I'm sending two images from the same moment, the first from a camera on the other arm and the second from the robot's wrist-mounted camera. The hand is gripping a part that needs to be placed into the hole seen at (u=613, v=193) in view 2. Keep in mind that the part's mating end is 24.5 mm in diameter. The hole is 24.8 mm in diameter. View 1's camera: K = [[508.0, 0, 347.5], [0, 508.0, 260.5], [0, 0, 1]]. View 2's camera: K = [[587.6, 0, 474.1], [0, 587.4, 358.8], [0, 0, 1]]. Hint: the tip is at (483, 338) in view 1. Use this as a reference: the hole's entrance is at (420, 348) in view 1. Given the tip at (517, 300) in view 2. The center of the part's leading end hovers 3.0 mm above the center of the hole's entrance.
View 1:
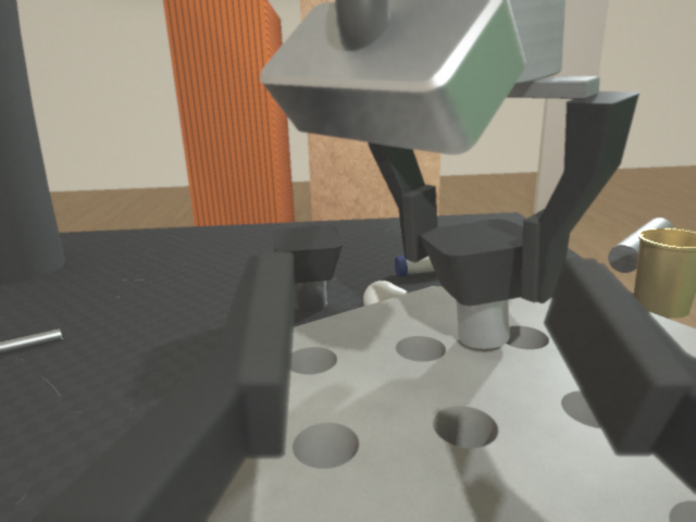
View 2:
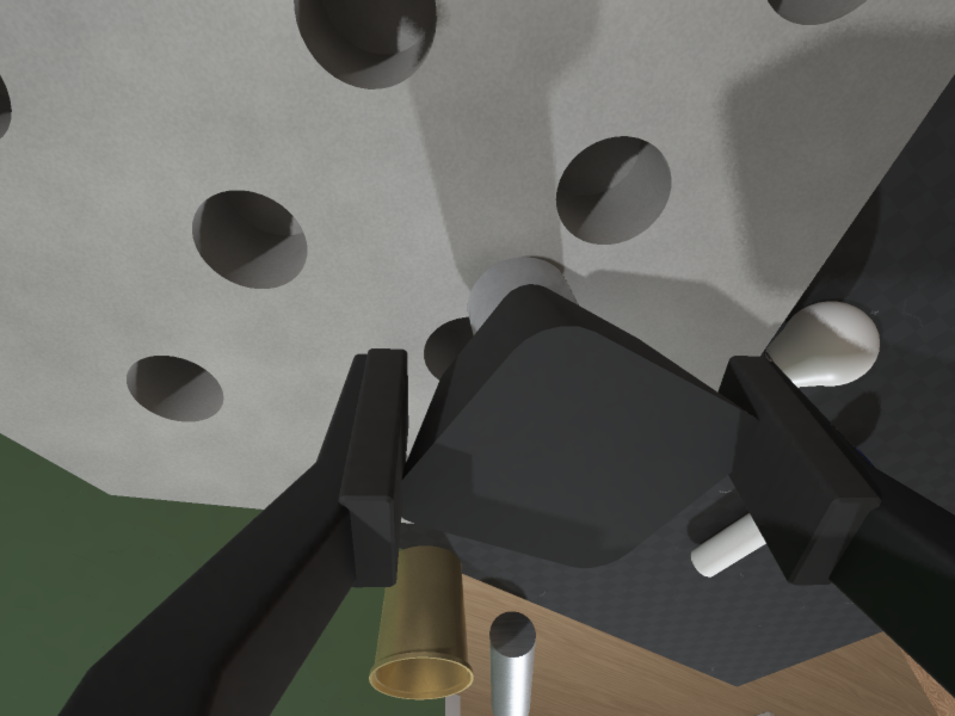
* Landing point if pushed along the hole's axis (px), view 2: (516, 293)
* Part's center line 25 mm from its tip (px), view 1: (481, 291)
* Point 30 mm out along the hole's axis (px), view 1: (421, 292)
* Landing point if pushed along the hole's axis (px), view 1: (483, 343)
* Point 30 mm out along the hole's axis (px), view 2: (649, 267)
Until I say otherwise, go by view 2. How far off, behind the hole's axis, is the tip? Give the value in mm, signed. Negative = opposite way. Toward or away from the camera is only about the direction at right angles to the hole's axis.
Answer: 17
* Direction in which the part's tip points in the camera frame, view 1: [0.12, 0.95, 0.28]
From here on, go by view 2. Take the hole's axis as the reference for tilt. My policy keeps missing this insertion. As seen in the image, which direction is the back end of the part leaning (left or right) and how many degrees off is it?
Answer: Right, 6 degrees
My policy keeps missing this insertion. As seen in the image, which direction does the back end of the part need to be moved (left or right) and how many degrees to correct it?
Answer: Left, 6 degrees
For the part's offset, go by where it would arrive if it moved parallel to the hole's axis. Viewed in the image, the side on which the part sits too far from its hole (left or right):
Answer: Left
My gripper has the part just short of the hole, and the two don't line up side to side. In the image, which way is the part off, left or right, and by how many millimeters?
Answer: Left, 27 mm
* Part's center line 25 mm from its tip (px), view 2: (542, 367)
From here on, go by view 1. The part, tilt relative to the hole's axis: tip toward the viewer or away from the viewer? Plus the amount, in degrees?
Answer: Toward, 3 deg
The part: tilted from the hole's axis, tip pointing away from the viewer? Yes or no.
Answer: No
